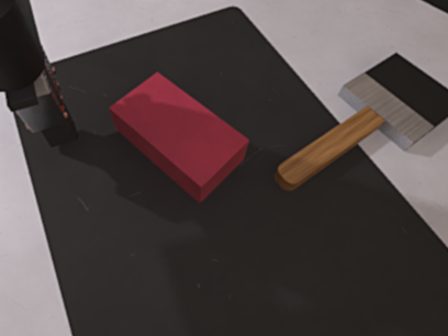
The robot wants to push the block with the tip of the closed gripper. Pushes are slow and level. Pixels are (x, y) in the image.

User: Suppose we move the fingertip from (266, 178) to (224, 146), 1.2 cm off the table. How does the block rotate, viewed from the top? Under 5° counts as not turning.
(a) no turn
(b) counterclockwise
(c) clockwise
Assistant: b
